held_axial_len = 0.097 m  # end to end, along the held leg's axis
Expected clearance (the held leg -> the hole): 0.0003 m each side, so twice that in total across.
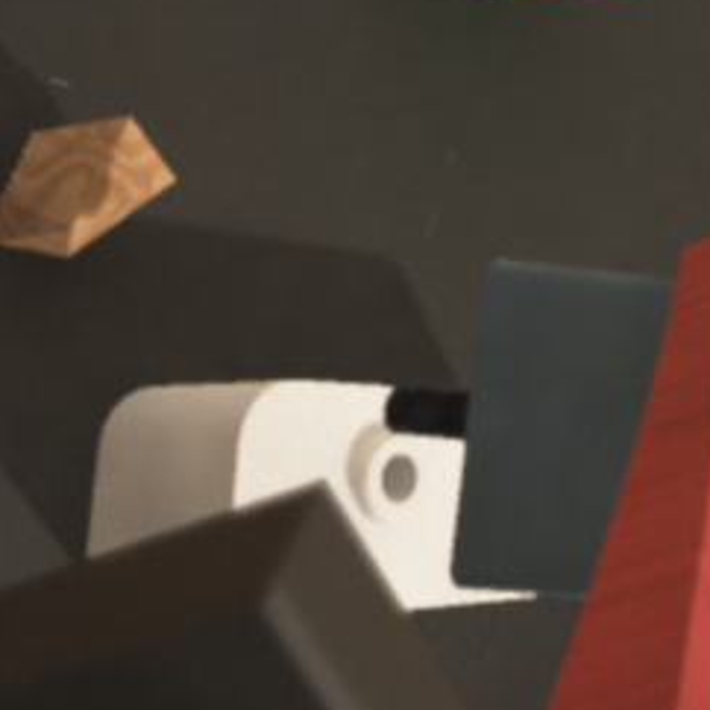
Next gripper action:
Swing the held leg's back end 5° up in the image and 4° towards the camera, pivoting on its tip. Move the held leg 8.4 mm down in the image and 19.0 mm away from the camera. Then guide it straight in.
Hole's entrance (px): (399, 478)
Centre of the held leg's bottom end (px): (398, 409)
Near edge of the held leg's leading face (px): (381, 409)
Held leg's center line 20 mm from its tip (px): (535, 422)
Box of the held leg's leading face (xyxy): [381, 384, 415, 433]
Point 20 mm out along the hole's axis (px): (514, 478)
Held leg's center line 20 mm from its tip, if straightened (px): (529, 405)
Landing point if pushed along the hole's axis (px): (289, 412)
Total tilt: 6°
